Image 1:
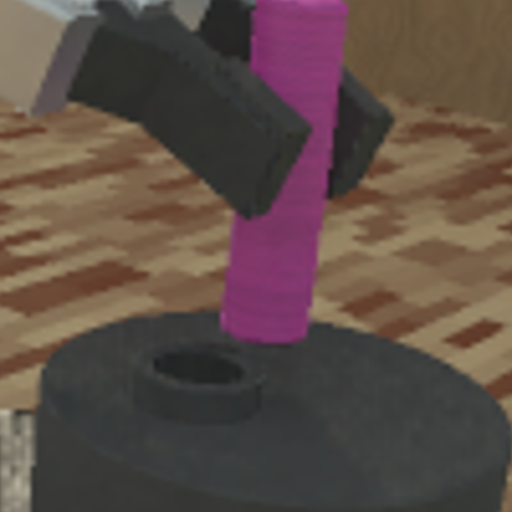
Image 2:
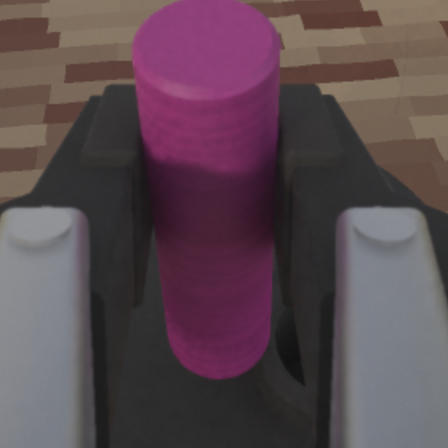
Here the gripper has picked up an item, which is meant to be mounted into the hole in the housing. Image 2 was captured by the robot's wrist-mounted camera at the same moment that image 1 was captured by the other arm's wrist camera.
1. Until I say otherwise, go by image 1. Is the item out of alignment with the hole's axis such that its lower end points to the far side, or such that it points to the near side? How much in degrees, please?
1° to the near side
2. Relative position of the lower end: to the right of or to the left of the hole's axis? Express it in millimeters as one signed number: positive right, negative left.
9
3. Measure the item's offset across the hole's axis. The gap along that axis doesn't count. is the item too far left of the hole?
no
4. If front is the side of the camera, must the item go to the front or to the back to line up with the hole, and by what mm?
To the front, 12 mm.
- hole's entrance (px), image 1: [198, 363]
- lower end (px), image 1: [263, 332]
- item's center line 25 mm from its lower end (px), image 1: [282, 178]
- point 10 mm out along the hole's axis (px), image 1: [206, 302]
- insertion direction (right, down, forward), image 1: [-0.04, 0.93, 0.37]
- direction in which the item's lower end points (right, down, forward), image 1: [-0.05, 0.94, 0.35]
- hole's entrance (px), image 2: [327, 336]
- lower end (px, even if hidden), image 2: [218, 328]
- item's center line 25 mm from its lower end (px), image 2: [213, 219]
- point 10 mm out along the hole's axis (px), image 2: [333, 297]
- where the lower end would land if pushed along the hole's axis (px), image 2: [218, 336]
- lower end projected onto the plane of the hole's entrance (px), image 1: [261, 344]
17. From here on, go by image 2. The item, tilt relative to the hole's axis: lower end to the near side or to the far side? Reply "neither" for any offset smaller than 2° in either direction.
neither
